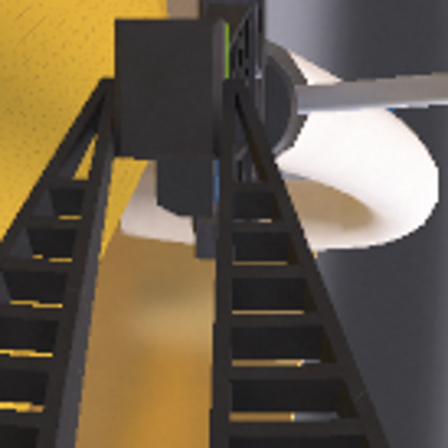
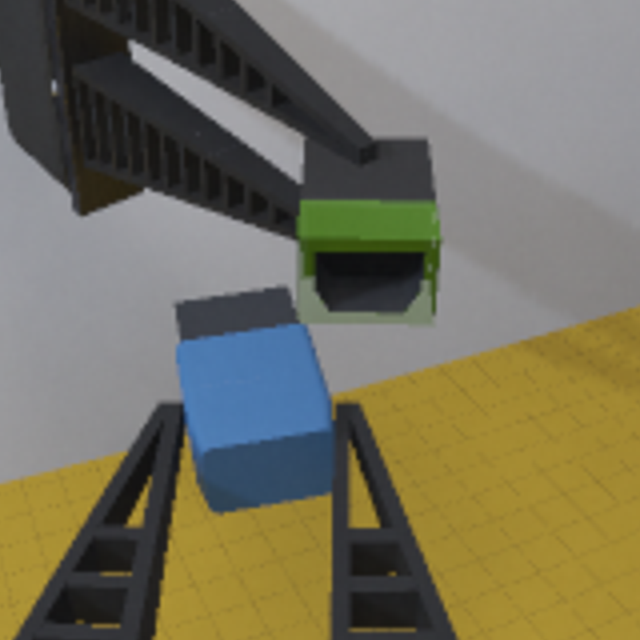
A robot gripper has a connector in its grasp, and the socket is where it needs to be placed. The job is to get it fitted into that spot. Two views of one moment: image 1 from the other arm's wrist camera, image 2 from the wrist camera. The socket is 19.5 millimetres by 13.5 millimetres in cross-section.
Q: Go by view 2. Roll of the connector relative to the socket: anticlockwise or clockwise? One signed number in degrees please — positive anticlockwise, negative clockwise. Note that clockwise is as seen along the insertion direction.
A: 2
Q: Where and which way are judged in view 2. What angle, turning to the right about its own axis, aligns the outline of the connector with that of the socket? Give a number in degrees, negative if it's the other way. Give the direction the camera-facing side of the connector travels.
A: 2
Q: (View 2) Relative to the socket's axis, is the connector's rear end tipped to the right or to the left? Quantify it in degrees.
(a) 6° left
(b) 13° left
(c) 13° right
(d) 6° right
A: c
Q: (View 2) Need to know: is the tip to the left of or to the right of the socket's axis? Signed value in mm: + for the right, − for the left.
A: -22.8
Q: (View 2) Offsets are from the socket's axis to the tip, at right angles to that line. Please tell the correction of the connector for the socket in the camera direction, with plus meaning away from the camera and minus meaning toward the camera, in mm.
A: -1.9 mm
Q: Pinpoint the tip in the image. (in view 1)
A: (185, 180)
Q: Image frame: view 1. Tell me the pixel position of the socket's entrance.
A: (184, 83)
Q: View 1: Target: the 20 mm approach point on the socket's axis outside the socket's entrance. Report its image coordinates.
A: (190, 80)
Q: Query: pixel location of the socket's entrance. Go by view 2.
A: (367, 283)
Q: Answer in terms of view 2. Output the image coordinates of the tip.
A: (234, 323)
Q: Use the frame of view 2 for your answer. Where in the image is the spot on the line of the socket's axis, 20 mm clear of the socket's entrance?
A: (369, 356)
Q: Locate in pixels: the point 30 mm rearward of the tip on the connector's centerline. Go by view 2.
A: (264, 449)
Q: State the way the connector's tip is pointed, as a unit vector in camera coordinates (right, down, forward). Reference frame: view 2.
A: [-0.24, -0.59, 0.77]
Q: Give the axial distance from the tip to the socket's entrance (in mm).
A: 11.2 mm
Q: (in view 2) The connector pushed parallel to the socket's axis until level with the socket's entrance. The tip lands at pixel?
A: (239, 283)
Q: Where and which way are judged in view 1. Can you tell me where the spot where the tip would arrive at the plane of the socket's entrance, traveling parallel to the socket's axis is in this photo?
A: (181, 187)
